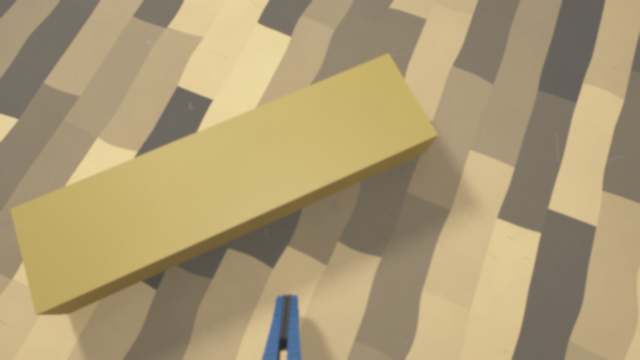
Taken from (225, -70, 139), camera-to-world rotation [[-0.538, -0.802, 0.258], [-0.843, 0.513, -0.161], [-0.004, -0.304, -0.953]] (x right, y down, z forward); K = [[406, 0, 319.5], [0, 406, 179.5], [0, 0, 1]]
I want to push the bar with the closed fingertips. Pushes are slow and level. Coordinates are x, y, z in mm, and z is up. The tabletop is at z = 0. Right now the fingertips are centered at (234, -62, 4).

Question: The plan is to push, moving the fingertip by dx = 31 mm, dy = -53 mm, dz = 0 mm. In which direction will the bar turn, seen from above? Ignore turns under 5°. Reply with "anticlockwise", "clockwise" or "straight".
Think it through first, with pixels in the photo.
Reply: The push goes from (288, 300) to (370, 142).
In the photo, it goes mostly up.
The center of mass is at (234, 178). Projected to the push's height, it's at (237, 181).
The push's line passes right of the center of mass.
Pushing up, right of the center of mass, turns it counterclockwise.
Answer: anticlockwise
